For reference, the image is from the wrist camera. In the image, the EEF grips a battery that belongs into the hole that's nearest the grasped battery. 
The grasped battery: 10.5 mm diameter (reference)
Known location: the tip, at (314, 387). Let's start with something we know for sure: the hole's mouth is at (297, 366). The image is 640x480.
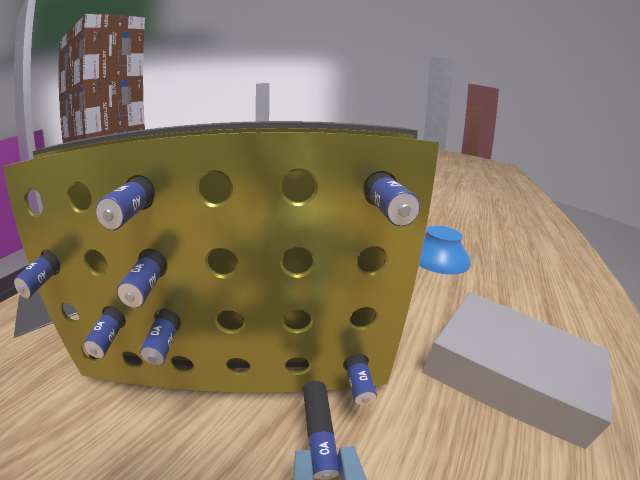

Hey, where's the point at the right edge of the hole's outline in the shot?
(309, 365)

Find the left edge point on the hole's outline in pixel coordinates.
(285, 367)

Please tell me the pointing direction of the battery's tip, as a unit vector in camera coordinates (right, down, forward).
[-0.10, -0.43, 0.90]

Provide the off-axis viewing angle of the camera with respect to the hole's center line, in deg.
49

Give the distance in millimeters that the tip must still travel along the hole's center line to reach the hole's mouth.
11.0 mm

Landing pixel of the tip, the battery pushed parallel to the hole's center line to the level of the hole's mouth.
(312, 369)

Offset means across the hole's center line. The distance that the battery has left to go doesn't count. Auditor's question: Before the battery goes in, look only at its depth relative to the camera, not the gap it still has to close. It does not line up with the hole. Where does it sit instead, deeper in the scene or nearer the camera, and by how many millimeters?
Deeper in the scene, 3.3 mm

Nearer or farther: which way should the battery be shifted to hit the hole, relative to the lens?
Nearer

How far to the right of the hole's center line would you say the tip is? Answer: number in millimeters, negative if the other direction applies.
6.9

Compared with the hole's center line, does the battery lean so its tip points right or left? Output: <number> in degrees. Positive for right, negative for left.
0

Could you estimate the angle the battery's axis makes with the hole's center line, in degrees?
0
